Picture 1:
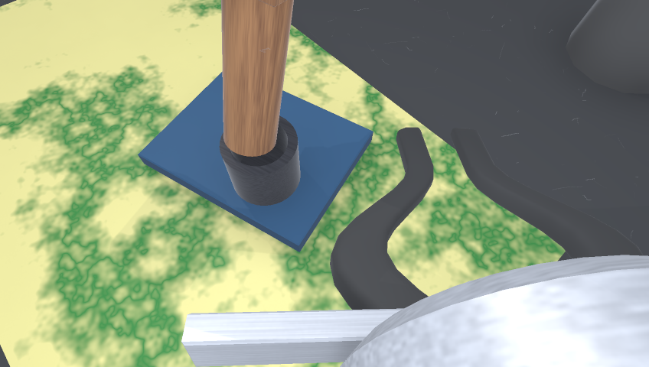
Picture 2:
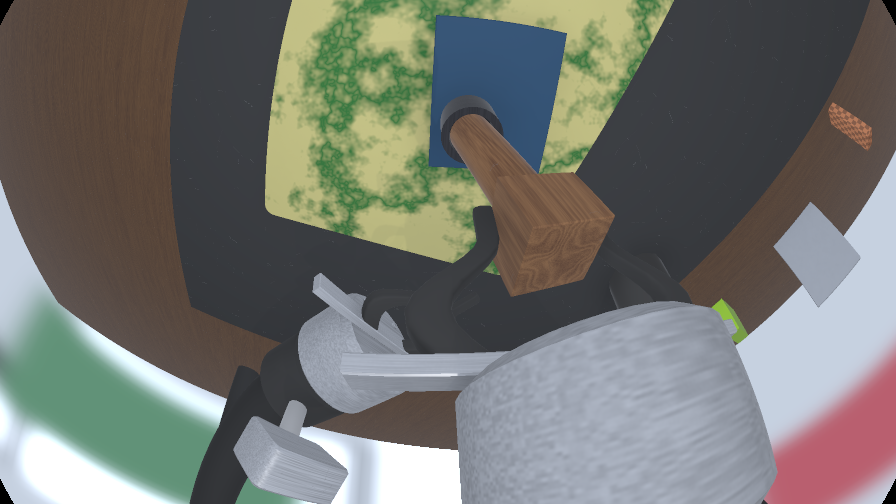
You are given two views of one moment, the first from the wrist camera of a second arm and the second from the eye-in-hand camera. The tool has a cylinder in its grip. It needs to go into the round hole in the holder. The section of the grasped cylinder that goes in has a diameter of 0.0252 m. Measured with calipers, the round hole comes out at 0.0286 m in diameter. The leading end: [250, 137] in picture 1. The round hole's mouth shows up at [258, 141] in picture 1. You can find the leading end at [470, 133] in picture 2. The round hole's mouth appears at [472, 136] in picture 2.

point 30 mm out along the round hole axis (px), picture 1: [249, 99]
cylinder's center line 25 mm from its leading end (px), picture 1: [252, 95]
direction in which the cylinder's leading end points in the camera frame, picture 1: [-0.19, 0.64, 0.74]
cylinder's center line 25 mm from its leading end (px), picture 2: [485, 152]
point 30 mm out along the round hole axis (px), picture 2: [477, 156]
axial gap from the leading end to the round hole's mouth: 0.3 cm
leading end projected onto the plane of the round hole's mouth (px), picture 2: [469, 131]
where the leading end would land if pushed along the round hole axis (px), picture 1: [251, 142]
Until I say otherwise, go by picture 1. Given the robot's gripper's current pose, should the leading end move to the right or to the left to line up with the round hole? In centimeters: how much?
right, 0.4 cm
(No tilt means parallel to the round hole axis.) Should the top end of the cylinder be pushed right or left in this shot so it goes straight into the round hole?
Left.
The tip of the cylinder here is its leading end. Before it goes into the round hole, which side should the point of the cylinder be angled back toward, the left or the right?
It should be angled back toward the right.
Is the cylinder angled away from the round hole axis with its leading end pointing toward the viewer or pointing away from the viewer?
toward
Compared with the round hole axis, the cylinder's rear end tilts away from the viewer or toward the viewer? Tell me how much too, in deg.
away, 8 deg
